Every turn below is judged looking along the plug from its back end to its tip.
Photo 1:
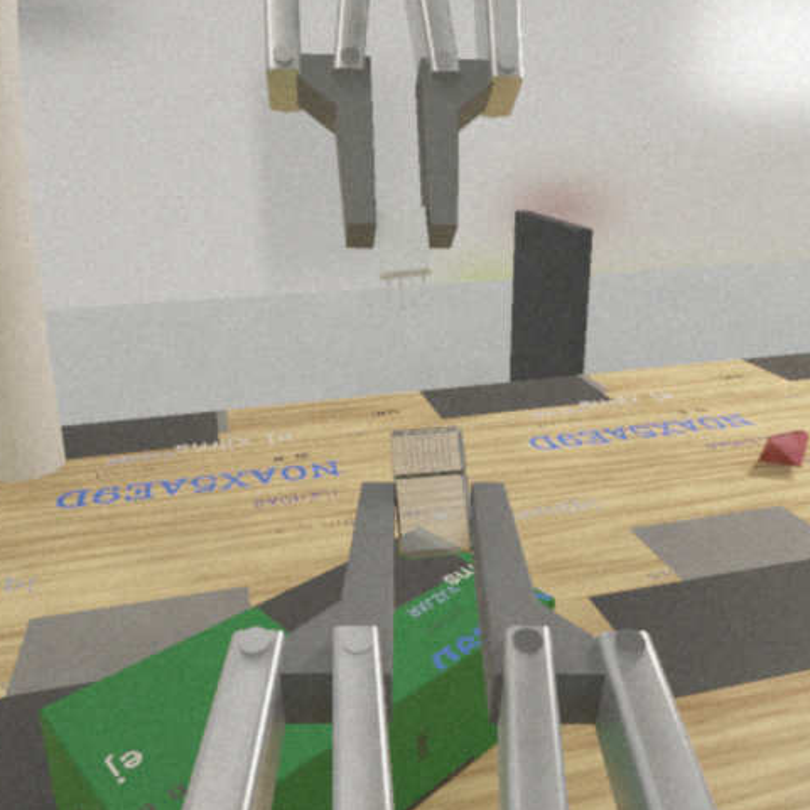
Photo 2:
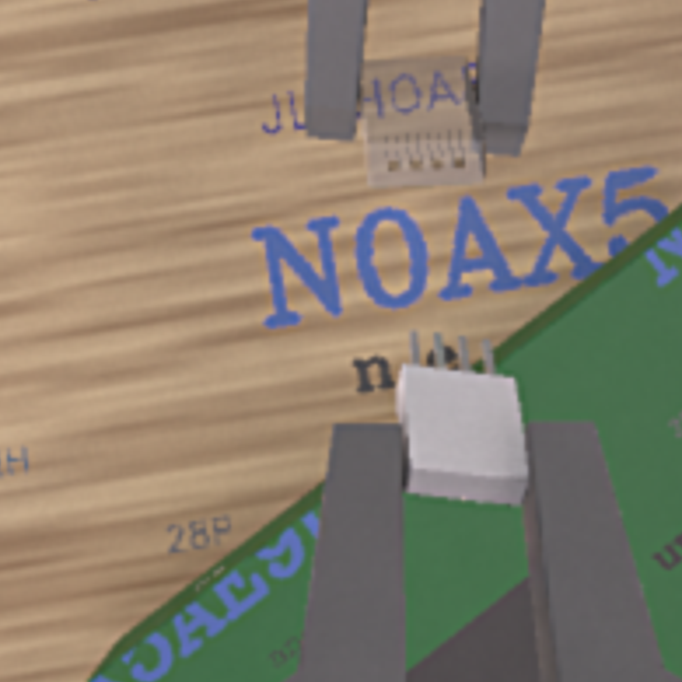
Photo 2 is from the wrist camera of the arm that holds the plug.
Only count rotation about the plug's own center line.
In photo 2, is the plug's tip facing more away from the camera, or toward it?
away
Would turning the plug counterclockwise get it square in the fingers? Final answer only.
yes
